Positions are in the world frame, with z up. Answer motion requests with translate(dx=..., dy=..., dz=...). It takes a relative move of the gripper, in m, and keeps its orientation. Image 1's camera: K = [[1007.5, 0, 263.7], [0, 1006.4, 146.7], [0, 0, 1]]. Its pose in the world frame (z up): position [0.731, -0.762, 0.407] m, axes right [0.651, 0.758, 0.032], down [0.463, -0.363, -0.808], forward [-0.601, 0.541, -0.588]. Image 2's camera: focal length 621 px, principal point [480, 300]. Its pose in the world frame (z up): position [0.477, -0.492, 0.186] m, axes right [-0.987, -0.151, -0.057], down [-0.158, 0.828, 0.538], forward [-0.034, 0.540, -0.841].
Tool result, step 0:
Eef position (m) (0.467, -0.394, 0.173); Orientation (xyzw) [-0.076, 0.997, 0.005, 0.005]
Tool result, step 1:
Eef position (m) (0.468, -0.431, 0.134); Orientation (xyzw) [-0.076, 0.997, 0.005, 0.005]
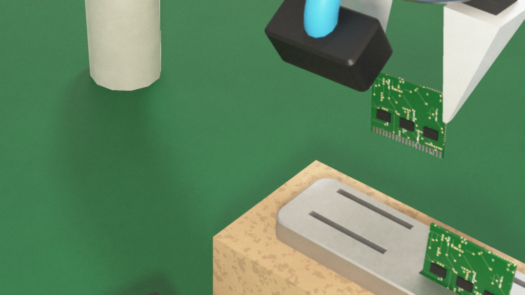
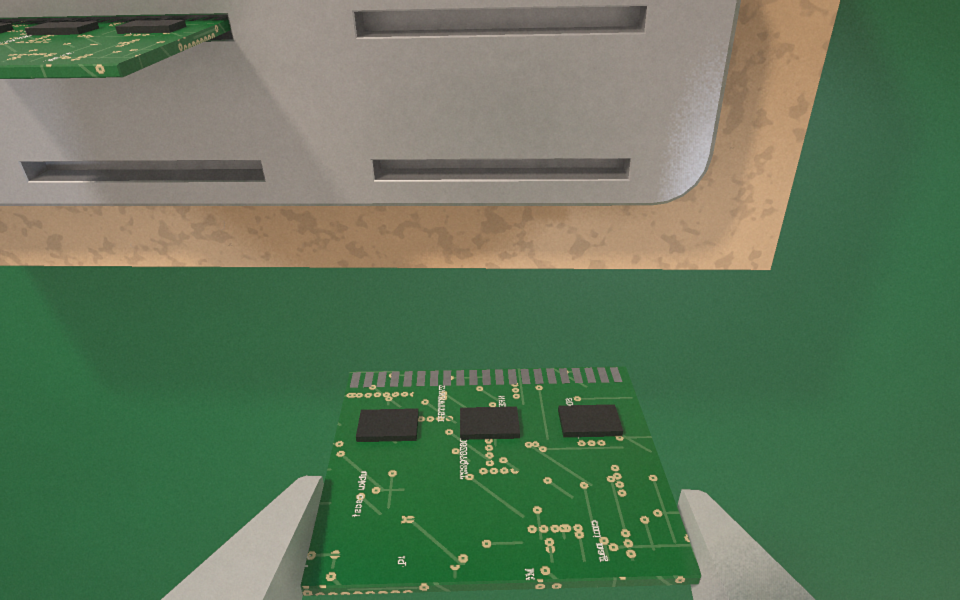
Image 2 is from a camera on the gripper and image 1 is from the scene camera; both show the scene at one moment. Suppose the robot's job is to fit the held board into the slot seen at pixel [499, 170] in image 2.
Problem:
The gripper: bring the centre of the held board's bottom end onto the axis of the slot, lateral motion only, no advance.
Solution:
translate(dx=0.003, dy=-0.022, dz=0.000)

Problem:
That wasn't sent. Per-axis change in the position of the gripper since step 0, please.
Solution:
(0.001, -0.037, -0.039)

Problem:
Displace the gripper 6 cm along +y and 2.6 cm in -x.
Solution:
translate(dx=-0.026, dy=0.060, dz=0.000)
